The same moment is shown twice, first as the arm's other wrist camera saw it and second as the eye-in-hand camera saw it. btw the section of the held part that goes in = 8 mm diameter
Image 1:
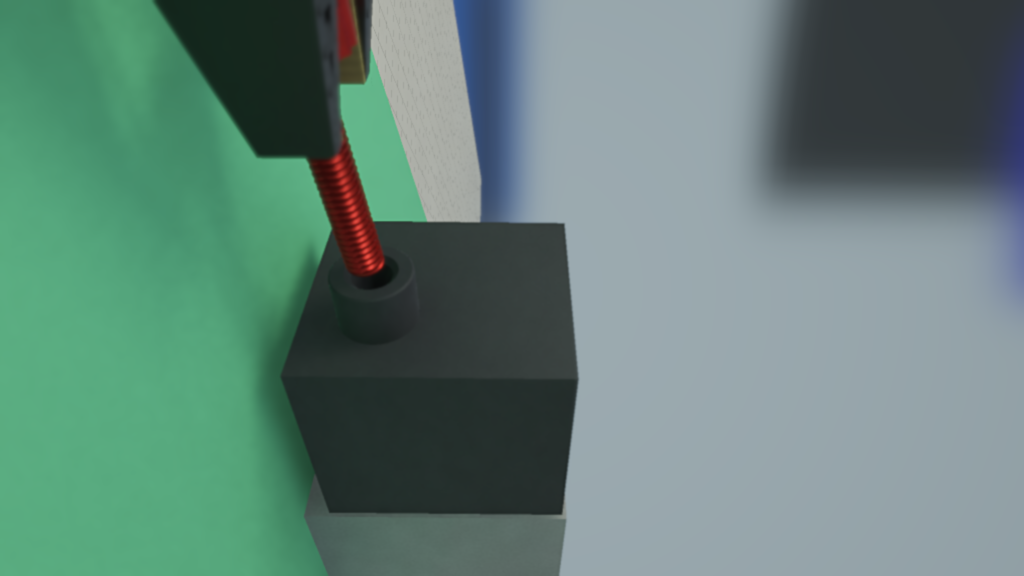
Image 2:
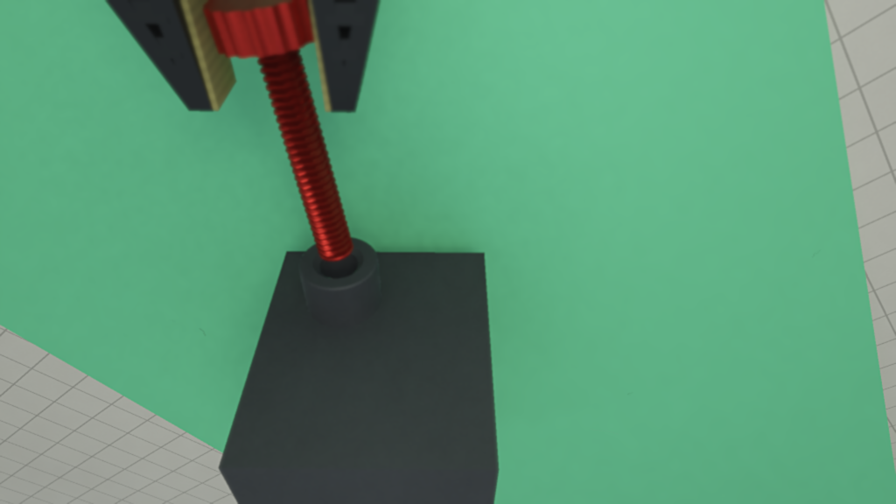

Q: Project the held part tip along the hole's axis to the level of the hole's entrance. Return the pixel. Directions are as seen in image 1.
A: [367, 272]
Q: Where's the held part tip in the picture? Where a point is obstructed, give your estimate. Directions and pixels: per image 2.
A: [336, 251]
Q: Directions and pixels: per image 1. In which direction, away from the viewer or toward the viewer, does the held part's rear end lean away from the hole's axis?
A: toward
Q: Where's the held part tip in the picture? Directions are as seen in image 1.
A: [365, 263]
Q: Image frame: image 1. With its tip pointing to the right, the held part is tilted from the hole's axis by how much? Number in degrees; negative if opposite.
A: +5
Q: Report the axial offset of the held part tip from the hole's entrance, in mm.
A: 2.2
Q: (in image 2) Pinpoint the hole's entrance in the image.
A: [338, 260]
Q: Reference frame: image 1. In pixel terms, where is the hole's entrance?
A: [371, 271]
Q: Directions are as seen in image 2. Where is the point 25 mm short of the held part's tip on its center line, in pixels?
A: [307, 152]
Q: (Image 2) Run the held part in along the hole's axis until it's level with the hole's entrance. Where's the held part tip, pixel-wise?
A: [337, 258]
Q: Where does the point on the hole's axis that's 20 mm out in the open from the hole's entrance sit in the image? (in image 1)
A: [356, 190]
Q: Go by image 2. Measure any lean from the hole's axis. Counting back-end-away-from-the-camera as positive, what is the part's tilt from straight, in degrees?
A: 5 degrees
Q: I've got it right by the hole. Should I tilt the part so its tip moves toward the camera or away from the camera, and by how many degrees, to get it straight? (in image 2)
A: Tip away from the camera, 5°
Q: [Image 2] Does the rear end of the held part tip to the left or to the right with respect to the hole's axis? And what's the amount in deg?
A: 6° left
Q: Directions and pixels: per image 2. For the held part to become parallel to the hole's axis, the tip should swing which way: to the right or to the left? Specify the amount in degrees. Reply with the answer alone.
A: 6° left
